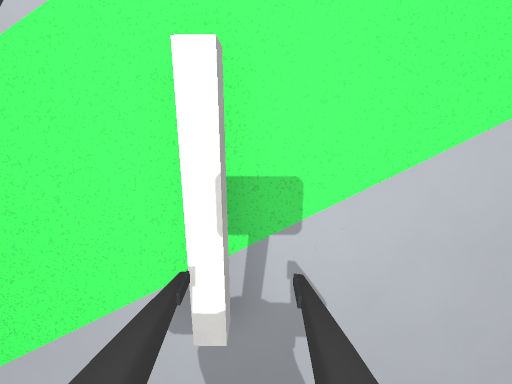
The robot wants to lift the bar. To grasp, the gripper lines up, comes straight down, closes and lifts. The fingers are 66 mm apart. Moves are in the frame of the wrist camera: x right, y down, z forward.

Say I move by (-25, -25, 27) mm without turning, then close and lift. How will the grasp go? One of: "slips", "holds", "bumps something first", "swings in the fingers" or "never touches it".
holds

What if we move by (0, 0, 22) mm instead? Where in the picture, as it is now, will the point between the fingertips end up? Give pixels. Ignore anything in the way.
(243, 268)

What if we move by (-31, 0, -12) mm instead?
(188, 283)

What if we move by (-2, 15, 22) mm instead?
(240, 289)

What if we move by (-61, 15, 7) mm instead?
(149, 296)

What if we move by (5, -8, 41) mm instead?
(250, 251)

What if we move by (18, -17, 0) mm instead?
(269, 250)
